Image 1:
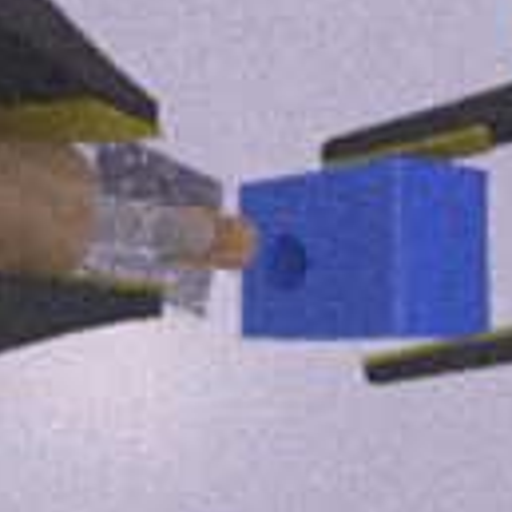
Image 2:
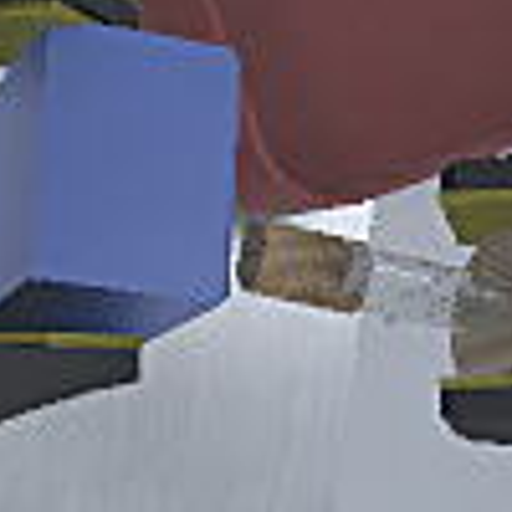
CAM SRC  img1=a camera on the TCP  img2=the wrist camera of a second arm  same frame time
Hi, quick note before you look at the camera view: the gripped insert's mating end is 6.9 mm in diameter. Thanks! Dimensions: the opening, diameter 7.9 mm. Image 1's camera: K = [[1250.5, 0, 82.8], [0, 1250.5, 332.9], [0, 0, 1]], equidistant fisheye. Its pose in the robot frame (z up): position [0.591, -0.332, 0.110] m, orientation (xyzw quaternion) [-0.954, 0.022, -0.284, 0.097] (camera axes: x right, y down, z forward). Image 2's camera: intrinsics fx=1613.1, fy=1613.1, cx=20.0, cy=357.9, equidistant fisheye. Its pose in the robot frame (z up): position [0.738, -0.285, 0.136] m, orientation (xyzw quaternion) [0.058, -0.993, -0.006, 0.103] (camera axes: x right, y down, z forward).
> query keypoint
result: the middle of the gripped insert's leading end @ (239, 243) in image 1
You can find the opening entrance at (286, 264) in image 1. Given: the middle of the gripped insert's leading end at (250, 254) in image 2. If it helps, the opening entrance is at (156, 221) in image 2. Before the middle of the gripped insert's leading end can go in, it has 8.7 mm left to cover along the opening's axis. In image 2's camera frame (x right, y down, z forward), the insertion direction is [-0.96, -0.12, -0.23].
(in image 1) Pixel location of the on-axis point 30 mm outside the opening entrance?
(84, 252)
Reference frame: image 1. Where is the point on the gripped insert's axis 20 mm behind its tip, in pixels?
(100, 223)
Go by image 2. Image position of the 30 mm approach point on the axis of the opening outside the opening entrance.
(448, 267)
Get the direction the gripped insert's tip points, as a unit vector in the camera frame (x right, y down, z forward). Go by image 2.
[-0.96, -0.18, -0.23]
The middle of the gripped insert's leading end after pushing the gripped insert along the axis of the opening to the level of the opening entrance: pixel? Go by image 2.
(160, 240)
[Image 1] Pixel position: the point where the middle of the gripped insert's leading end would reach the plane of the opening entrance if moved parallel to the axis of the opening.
(292, 247)
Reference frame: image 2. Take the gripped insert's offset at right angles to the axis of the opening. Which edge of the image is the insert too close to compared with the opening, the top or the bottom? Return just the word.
bottom
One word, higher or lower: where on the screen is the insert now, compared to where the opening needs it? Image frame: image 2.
lower
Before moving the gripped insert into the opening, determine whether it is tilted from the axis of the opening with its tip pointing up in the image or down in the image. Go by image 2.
Up
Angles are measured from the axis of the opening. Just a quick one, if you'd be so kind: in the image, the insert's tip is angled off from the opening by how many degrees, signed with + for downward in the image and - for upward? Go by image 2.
-4°
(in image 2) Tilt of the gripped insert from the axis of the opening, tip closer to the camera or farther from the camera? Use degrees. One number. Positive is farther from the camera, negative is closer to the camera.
1
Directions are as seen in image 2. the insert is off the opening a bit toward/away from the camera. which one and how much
toward, 1.8 mm
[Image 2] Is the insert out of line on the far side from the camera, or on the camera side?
On the camera side, 1.8 mm.
